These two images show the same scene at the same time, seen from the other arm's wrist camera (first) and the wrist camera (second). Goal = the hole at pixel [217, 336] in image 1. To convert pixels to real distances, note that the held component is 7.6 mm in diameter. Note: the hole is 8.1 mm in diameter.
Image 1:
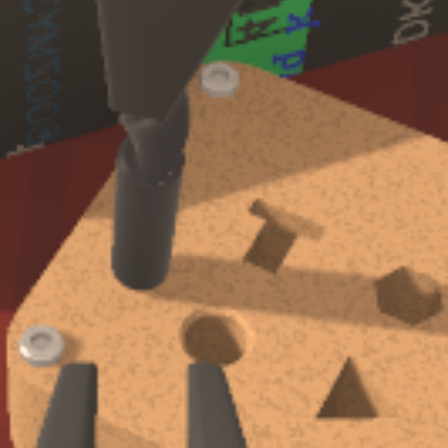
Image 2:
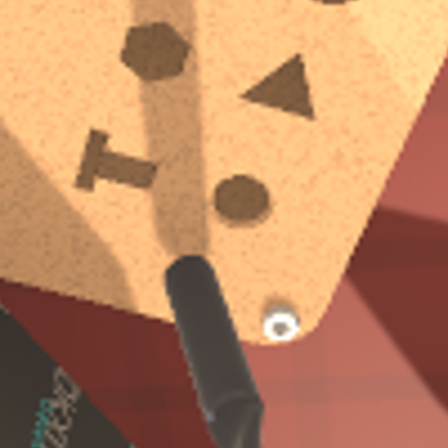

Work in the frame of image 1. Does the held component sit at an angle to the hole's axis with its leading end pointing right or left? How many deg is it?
1.2 deg left
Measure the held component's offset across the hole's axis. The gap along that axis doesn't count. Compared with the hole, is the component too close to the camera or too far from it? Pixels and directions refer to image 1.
Too far
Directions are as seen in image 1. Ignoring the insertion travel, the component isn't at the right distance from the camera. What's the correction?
Bring it closer to the camera.
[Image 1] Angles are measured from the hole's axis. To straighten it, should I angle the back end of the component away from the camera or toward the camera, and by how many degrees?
Away from the camera, 14.9 degrees
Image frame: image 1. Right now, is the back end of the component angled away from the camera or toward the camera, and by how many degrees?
Toward the camera, 14.9 degrees
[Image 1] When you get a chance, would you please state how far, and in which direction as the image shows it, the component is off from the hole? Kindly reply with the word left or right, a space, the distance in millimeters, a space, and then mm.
left 10.7 mm
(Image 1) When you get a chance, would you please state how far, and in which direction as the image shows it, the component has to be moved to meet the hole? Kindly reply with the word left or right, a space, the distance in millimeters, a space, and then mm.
right 10.7 mm
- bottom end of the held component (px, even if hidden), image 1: (140, 265)
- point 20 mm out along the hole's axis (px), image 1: (231, 239)
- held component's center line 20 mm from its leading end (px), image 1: (146, 201)
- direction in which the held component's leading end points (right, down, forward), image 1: [-0.03, 0.34, 0.94]
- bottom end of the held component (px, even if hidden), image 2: (187, 274)
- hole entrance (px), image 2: (240, 201)
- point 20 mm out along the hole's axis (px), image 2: (234, 288)
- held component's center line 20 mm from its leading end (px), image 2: (216, 357)
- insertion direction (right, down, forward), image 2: [0.01, -0.74, 0.67]
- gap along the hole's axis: 2.3 mm
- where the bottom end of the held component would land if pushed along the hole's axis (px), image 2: (188, 264)
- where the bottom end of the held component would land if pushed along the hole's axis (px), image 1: (139, 276)
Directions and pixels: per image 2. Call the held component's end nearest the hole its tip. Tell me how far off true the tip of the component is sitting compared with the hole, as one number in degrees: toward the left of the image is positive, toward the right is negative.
14.5°
